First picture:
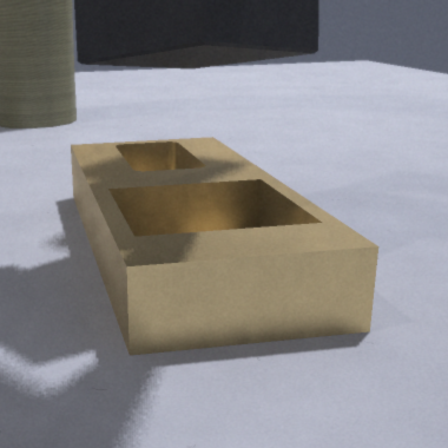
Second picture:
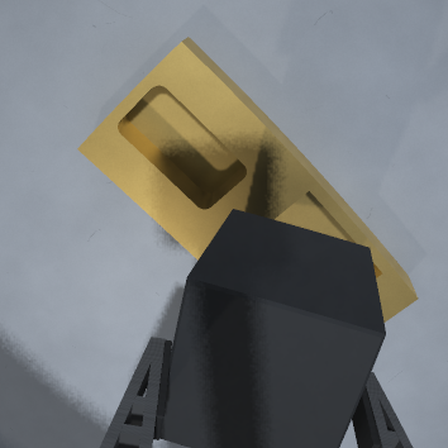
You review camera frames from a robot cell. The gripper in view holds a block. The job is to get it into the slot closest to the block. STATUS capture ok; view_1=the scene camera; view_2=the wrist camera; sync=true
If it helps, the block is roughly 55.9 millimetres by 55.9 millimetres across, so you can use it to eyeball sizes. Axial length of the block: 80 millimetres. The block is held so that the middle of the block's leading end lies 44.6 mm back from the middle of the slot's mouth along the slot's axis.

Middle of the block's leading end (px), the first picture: (197, 59)
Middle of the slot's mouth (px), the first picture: (205, 204)
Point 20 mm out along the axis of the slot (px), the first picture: (206, 143)
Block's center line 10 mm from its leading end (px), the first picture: (196, 27)
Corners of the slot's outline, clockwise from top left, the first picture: (108, 188), (260, 179), (322, 222), (134, 236)
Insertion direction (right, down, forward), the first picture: [0.02, 0.93, 0.37]
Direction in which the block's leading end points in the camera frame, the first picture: [0.04, 0.98, 0.20]
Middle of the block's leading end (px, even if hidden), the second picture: (283, 290)
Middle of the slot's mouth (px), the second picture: (302, 268)
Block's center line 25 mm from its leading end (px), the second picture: (278, 314)
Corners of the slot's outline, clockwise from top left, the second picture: (219, 264), (309, 190), (382, 273), (295, 337)
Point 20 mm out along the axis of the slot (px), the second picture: (304, 288)
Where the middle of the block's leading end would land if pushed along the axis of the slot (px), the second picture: (281, 243)
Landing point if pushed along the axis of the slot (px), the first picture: (196, 191)

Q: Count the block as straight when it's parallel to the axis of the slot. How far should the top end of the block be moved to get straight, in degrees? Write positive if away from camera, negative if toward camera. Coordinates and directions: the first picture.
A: -10°

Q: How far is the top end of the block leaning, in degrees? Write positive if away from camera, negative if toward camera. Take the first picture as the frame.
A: +10°

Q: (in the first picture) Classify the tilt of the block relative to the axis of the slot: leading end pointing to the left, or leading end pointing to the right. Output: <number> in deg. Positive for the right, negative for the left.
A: 2

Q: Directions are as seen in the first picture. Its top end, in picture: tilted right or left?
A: left

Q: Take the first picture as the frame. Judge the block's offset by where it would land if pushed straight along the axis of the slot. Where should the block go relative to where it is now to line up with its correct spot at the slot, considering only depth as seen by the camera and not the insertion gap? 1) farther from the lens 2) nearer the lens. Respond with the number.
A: 2

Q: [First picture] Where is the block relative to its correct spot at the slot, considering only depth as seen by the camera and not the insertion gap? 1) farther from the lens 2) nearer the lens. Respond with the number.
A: 1

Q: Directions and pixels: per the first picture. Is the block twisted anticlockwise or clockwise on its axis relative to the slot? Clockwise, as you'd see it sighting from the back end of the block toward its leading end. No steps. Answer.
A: Anticlockwise

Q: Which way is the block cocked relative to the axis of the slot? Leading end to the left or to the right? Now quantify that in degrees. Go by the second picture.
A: 5 degrees right

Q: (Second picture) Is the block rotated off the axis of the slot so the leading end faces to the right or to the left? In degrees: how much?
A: 5 degrees right
